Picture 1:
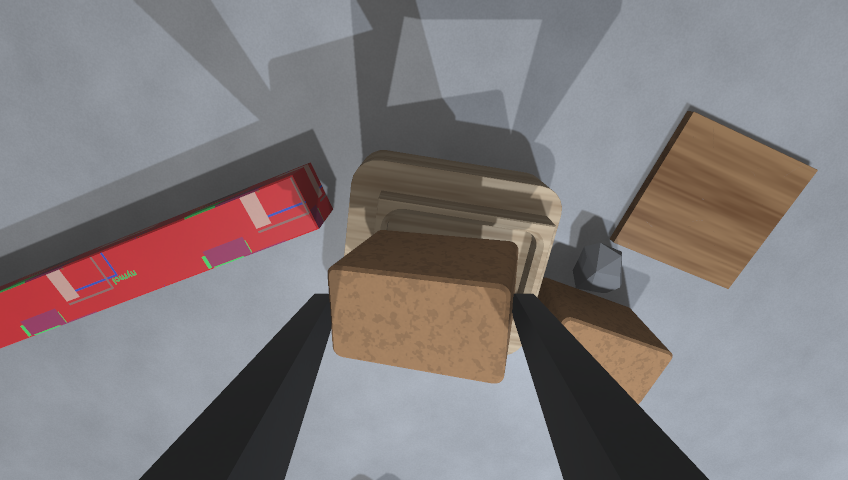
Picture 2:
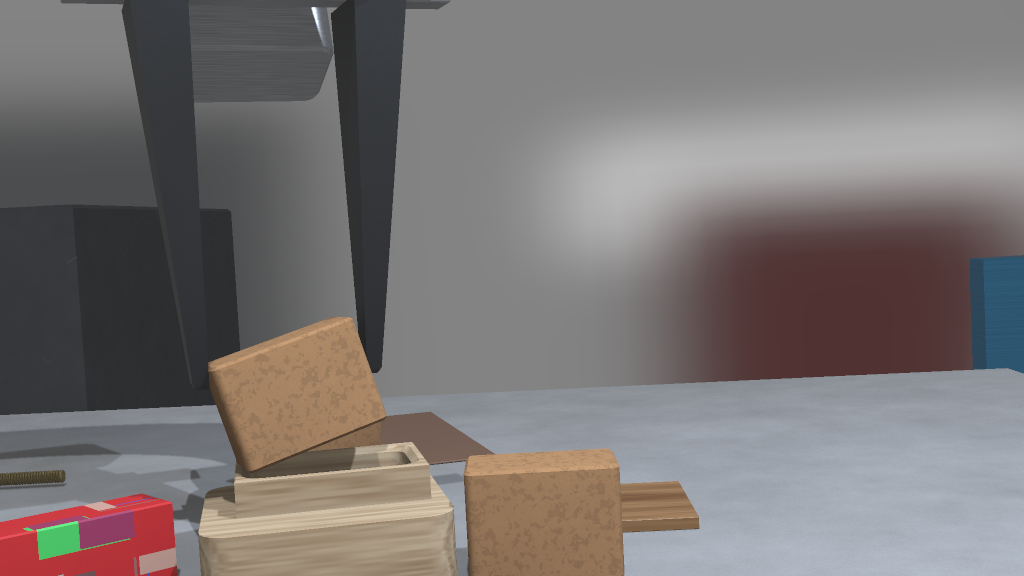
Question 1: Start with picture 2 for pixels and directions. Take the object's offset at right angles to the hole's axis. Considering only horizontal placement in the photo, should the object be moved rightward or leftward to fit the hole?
It should be moved rightward.
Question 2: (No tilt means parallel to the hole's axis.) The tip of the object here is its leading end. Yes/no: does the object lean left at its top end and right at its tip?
yes
